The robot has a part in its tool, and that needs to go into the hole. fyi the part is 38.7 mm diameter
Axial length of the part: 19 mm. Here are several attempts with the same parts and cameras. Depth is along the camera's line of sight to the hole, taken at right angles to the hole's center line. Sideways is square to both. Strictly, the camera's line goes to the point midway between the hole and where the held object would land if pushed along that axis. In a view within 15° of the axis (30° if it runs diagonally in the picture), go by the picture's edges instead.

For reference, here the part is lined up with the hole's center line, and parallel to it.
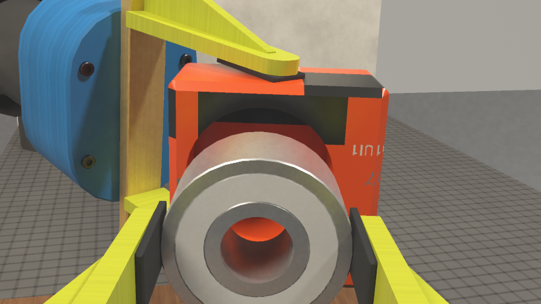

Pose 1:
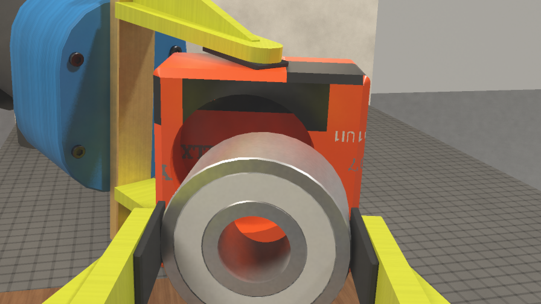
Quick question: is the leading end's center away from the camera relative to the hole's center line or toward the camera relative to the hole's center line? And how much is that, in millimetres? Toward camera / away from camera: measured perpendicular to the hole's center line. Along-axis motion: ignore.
away, 2.4 mm
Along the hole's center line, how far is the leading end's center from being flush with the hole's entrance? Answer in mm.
25.1 mm

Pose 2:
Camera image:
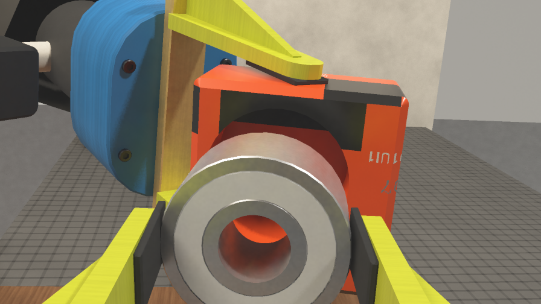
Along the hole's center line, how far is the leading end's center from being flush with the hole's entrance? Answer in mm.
24.8 mm

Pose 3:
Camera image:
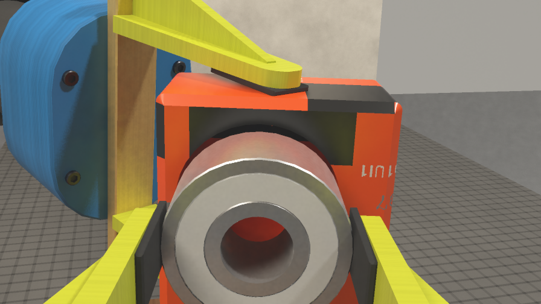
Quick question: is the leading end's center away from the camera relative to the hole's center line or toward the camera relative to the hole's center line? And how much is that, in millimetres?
toward, 0.1 mm
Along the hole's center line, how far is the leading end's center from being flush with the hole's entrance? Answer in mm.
5.2 mm

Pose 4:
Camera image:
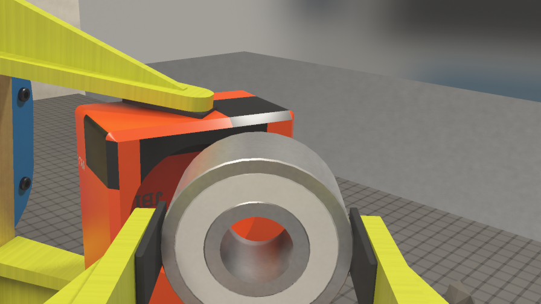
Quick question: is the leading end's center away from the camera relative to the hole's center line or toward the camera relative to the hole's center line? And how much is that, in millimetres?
toward, 8.5 mm
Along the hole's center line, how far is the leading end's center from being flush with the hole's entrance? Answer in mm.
31.2 mm

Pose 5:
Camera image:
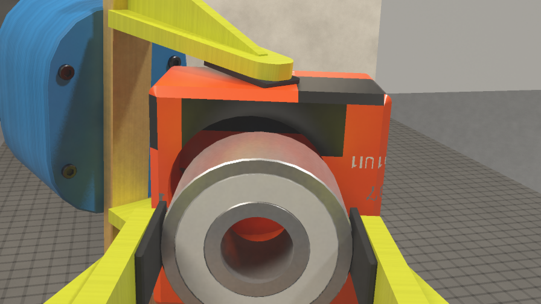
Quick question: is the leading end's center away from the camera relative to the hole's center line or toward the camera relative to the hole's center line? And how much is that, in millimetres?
away, 1.1 mm
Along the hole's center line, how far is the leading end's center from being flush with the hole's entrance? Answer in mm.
7.7 mm

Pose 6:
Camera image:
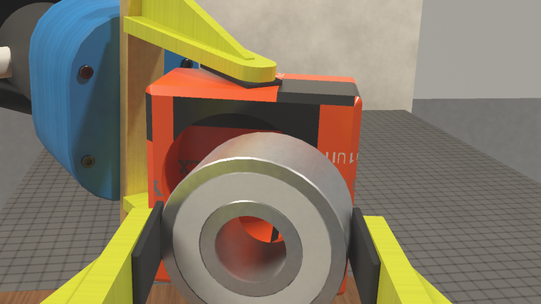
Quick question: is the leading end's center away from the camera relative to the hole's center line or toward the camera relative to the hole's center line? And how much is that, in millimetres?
toward, 4.9 mm
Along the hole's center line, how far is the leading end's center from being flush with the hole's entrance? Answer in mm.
22.7 mm

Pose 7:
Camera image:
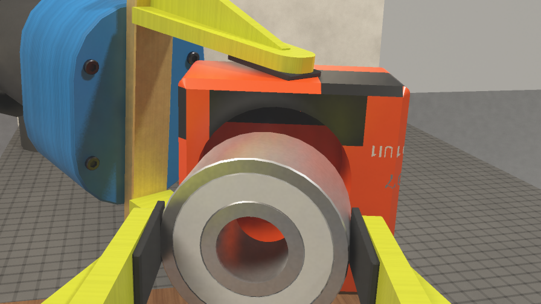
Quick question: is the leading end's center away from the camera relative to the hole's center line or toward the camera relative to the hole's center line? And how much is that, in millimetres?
away, 1.8 mm
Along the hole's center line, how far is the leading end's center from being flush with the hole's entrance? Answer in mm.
14.6 mm
